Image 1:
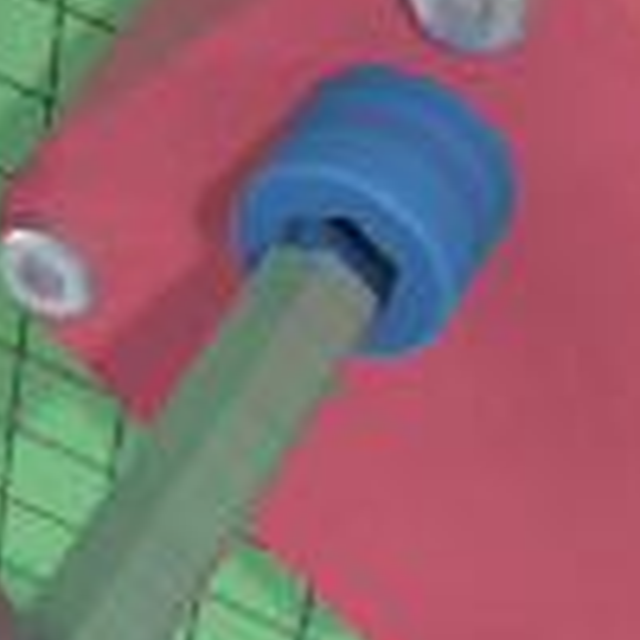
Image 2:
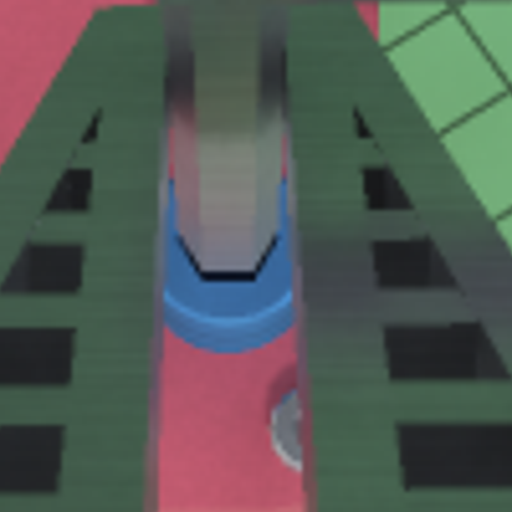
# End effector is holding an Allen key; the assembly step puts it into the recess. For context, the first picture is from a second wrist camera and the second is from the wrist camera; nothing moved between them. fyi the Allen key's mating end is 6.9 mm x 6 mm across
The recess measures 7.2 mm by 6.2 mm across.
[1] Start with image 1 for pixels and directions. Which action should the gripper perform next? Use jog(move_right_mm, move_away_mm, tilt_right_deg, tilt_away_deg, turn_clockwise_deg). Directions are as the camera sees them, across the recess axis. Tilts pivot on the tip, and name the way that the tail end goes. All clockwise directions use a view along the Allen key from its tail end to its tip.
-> jog(0.0, 0.0, 0, 0, 0)
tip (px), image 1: x=321, y=289
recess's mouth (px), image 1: x=336, y=266
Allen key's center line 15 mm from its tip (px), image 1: x=187, y=492
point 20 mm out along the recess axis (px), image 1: x=156, y=539
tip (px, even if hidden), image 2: x=227, y=231
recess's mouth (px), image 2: x=227, y=238
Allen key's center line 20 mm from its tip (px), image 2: x=226, y=139
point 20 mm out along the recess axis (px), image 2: x=226, y=148
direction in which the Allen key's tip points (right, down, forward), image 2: [0.02, 0.28, 0.96]
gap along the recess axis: 1.8 mm
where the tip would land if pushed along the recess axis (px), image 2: x=227, y=238
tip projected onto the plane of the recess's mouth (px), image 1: x=336, y=266
